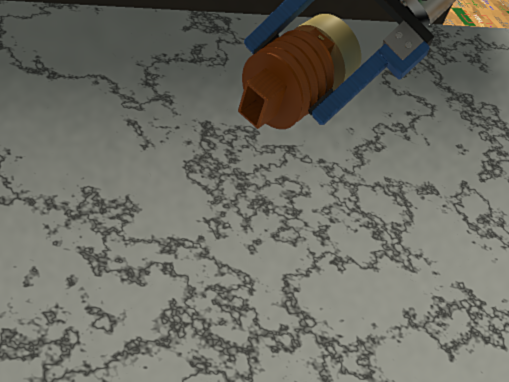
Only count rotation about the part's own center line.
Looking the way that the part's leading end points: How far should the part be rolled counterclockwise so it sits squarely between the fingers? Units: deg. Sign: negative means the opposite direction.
9
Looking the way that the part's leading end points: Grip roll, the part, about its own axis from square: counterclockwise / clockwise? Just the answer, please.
clockwise
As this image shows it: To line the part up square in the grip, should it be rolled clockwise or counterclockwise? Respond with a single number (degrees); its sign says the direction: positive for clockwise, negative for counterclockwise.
9
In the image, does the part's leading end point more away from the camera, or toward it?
toward
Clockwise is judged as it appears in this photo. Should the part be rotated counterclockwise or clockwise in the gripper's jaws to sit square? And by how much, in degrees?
9° clockwise
